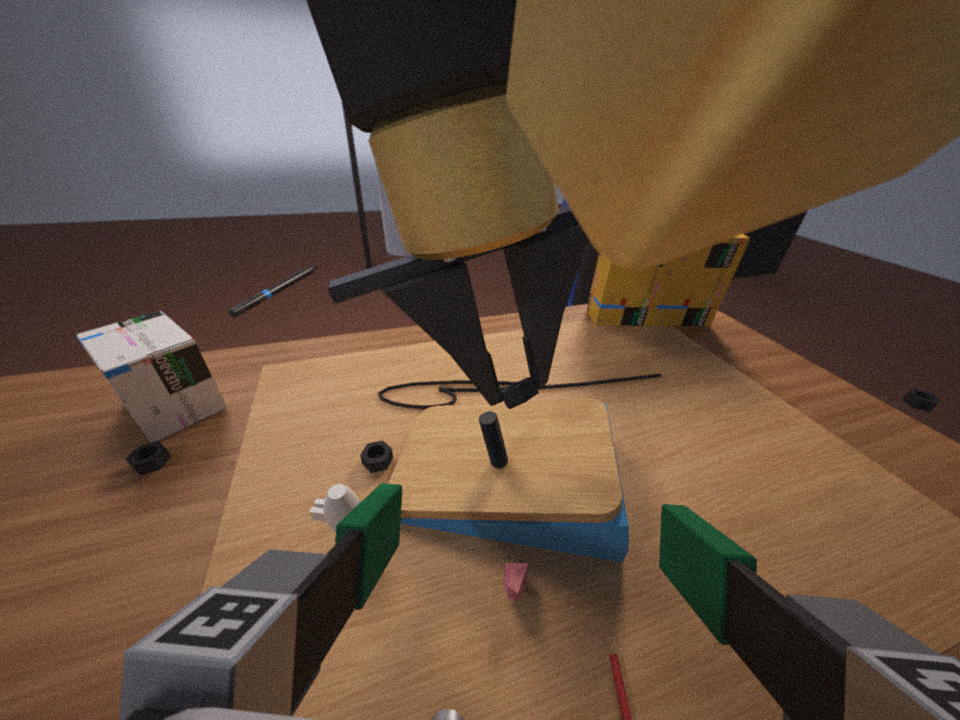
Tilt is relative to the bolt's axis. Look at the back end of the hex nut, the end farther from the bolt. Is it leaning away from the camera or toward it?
Away
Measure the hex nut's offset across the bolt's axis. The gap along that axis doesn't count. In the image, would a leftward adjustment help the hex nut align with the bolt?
Yes
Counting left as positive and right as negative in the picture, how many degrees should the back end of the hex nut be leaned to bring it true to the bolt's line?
-16°
